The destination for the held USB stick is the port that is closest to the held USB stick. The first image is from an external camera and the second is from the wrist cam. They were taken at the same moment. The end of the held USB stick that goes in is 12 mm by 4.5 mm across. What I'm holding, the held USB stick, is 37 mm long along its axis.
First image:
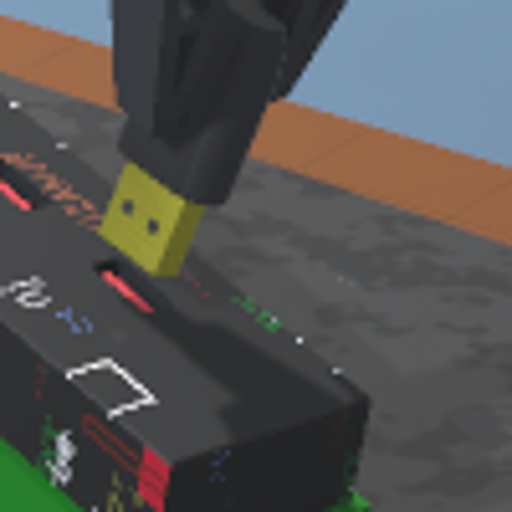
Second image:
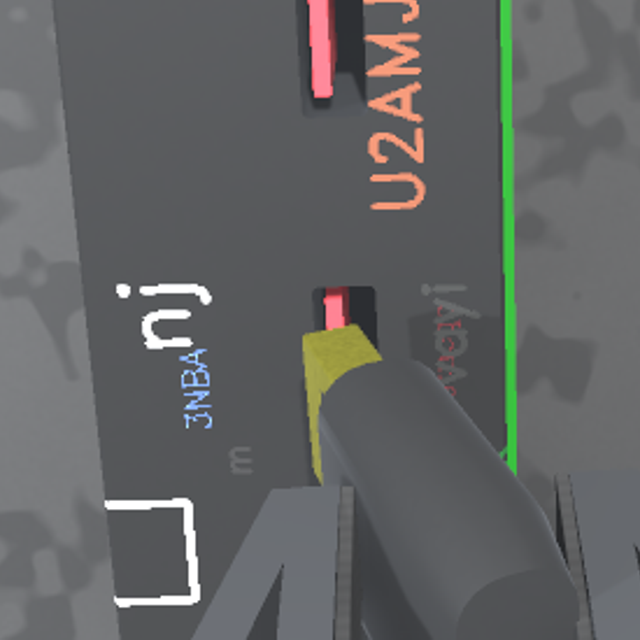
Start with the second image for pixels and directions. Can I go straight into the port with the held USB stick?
Not yet. Swing the held USB stick's back end 18° left and 4° to the far side, pivoting on its leading end. Move the held USB stick 0.7 mm right and 0.8 mm to the near side. Then slide it straight in.
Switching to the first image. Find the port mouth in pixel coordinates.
[132, 284]
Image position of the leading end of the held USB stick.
[136, 255]
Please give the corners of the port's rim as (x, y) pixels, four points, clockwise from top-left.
[89, 265], [119, 256], [176, 304], [146, 313]
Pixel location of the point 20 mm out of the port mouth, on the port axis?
[153, 158]
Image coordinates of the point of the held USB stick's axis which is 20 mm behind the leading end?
[192, 121]
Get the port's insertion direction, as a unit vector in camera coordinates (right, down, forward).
[-0.18, 0.81, 0.56]
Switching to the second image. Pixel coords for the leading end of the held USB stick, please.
[335, 398]
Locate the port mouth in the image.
[347, 357]
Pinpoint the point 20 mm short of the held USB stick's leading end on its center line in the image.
[420, 529]
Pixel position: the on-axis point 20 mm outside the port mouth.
[338, 495]
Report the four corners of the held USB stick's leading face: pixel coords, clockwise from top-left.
[300, 333], [357, 322], [367, 459], [313, 472]
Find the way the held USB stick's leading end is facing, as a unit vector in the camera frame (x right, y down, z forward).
[-0.34, -0.26, 0.90]
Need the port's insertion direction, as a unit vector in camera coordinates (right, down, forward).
[-0.02, -0.31, 0.95]
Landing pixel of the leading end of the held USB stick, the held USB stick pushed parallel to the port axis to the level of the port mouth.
[337, 365]
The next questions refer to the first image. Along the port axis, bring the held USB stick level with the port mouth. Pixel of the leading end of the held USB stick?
[131, 288]
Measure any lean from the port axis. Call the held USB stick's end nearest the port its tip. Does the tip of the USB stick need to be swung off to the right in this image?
Yes.
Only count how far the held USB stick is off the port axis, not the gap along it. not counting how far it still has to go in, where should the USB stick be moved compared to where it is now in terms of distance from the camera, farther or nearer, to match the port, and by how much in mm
farther, 1.1 mm
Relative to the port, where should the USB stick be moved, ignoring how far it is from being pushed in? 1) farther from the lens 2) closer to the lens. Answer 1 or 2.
1
